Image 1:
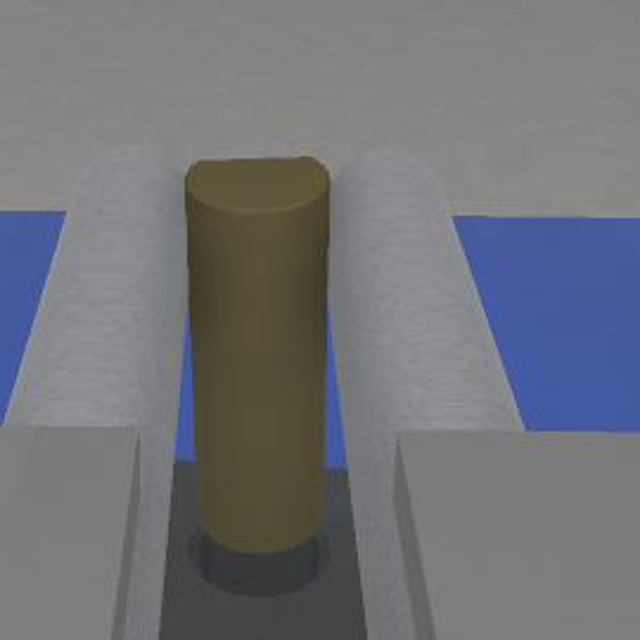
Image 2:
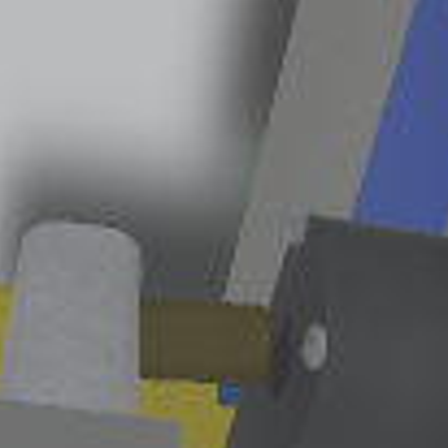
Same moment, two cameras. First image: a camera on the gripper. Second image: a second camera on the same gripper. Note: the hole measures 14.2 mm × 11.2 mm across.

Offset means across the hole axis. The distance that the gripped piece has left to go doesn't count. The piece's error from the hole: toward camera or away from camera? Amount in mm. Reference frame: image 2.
Away from camera, 2.0 mm.

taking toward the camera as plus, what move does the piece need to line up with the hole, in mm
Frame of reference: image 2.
+2.0 mm

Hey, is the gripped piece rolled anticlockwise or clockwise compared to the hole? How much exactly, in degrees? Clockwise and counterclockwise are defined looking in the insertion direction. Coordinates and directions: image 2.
Anticlockwise, 7.3°

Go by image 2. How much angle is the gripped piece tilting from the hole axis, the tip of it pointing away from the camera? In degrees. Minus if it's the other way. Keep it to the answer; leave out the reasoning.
3.2

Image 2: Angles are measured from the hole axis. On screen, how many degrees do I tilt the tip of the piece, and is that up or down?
4.3°, down

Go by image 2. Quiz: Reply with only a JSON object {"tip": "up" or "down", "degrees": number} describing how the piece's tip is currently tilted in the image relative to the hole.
{"tip": "up", "degrees": 4.3}

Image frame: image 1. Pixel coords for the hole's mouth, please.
[258, 550]

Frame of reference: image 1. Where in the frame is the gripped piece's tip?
[260, 511]

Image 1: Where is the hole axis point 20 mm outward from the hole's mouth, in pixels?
[262, 392]

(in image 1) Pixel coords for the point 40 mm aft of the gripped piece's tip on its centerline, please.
[257, 190]

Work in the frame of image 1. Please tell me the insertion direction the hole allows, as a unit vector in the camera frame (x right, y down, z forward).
[-0.01, 0.91, 0.41]

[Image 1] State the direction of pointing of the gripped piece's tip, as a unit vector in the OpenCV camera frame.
[0.01, 0.87, 0.49]

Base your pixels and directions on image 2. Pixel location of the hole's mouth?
[279, 357]

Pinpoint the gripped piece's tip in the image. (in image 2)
[260, 344]

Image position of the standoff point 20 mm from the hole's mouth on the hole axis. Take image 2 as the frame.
[163, 342]

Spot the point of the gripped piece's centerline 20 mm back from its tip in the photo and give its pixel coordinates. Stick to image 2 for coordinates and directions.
[144, 338]

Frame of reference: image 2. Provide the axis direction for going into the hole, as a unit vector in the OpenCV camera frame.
[0.99, 0.13, 0.10]

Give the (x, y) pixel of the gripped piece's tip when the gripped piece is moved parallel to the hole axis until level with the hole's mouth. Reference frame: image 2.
[278, 346]

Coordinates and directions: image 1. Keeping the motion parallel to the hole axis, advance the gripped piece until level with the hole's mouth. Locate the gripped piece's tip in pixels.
[259, 535]
